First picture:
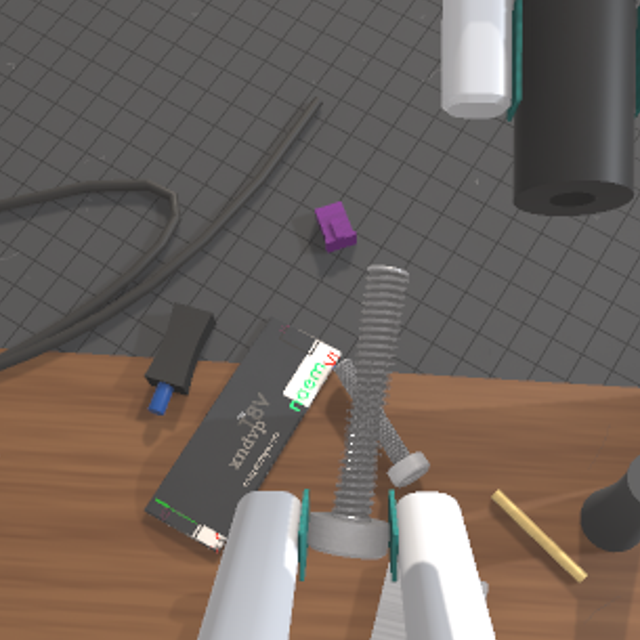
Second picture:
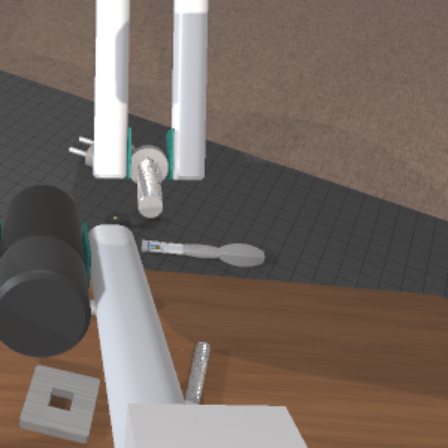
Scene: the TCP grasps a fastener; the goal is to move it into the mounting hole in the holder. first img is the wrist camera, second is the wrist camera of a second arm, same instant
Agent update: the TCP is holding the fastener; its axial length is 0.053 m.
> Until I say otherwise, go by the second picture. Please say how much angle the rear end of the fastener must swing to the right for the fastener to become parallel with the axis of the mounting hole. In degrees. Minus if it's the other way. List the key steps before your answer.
Leading end at (150, 206)
50 mm back along its center line: (147, 165)
If it were straight, that would be at (130, 158)
The difference has a component of 15.9 px to the right
At about 2.61 px/mm, that's 15.9 / 2.61 = 6.1 mm
Its rear end leans asin(6.1 / 50) = 7° that way, so its leading end points to the left
=> -7
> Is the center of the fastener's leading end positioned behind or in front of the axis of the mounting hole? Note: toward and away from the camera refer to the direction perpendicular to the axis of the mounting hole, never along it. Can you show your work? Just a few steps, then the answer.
The second picture: leading end at (150, 206), mounting hole at (42, 220)
The first picture: leading end at (388, 270), mounting hole at (572, 199)
Let g be the gap along the axis, d the offset away from the second picture's camera, and s the offset to the right in the second picture
s ≈ 32.7 mm
In the second picture it looks 4.8 mm out along the axis: 0.39 g - 0.9 d + 0.21 s = 4.8
In the first picture it looks 10.6 mm out along the axis: 0.96 g + 0.25 d - 0.13 s = 10.6
Solving: g = 13.4 mm, d = 8.1 mm
=> behind
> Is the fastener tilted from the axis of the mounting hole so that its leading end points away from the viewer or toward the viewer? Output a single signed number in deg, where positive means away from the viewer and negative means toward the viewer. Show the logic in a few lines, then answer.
Leading end at (150, 206)
50 mm back along its center line: (147, 165)
If it were straight, that would be at (130, 158)
The difference has a component of 9.5 px away from the viewer
At about 2.45 px/mm, that's 9.5 / 2.45 = 3.9 mm
Its rear end leans asin(3.9 / 50) = 4° that way, so its leading end points toward the viewer
=> -4
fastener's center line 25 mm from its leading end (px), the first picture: (367, 405)
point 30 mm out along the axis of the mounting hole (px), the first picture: (570, 362)
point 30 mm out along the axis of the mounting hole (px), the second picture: (42, 185)
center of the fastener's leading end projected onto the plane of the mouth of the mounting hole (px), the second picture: (157, 223)
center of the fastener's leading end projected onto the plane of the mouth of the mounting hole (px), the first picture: (389, 197)
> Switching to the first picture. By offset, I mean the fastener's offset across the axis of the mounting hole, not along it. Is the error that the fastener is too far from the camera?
No
